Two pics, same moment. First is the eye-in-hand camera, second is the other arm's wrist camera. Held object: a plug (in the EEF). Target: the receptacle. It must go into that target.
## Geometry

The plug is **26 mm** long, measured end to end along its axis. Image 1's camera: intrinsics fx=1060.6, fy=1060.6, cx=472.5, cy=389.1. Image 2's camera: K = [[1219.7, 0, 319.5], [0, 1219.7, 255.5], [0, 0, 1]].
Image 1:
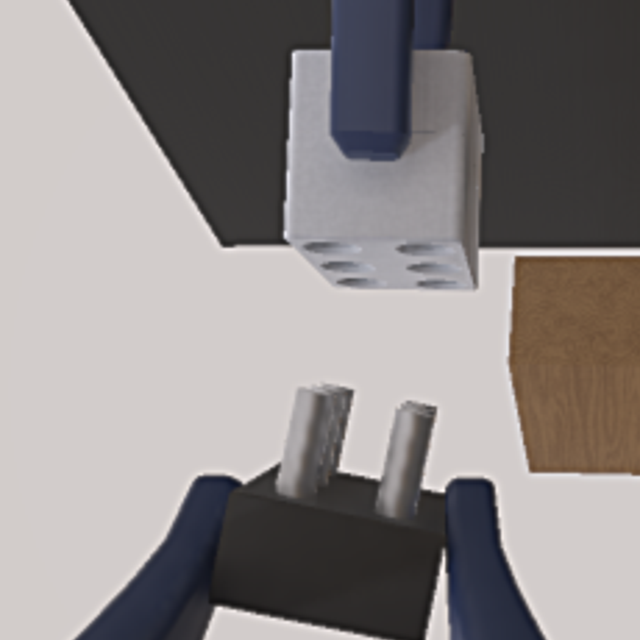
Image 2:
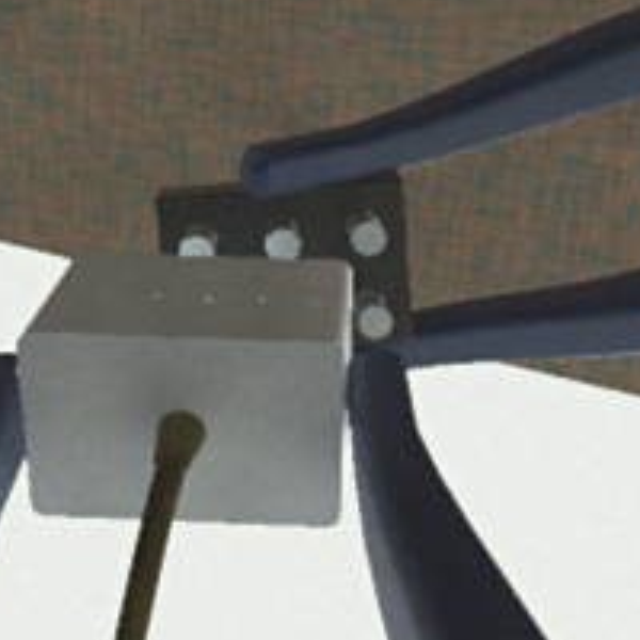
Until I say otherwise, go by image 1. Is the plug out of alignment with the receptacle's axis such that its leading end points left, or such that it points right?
Right
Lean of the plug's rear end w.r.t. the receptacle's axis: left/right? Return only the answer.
Left
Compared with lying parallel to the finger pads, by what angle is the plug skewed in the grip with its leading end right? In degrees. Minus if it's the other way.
11
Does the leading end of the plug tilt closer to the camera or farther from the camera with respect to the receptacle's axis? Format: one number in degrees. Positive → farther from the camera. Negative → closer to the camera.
-7
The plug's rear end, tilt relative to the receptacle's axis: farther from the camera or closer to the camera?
Farther
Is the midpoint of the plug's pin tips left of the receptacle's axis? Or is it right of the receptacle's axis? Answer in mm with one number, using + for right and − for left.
-2
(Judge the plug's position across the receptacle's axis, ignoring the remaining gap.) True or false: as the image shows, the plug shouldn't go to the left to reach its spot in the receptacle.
True
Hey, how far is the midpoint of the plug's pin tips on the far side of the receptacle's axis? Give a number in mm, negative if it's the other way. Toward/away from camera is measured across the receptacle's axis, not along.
-8
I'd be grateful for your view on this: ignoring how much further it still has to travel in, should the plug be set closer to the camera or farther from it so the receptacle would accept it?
farther
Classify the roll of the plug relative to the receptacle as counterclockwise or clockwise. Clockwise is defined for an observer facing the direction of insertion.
Clockwise
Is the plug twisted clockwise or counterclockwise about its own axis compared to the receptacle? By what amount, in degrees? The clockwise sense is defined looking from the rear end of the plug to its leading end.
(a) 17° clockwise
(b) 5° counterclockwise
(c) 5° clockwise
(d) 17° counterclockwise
c
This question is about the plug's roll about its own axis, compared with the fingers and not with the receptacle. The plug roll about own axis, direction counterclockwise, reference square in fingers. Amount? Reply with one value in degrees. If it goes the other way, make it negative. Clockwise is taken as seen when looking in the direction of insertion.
1
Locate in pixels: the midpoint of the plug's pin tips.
[373, 398]
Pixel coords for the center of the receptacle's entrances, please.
[390, 268]
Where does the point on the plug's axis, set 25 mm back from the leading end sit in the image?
[334, 585]
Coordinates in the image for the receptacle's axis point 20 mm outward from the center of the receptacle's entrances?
[385, 412]
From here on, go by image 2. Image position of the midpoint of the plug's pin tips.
[286, 288]
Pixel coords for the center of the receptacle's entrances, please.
[213, 338]
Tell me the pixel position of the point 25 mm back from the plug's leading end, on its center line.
[285, 255]
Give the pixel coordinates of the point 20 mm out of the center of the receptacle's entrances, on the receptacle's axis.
[233, 279]
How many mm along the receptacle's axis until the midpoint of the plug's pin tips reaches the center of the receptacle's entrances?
19 mm
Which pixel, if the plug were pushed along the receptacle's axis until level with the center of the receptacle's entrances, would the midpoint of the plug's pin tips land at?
[274, 345]
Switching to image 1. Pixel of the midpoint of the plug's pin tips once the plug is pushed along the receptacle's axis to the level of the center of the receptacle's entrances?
[378, 256]
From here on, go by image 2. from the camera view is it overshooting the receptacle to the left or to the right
to the right
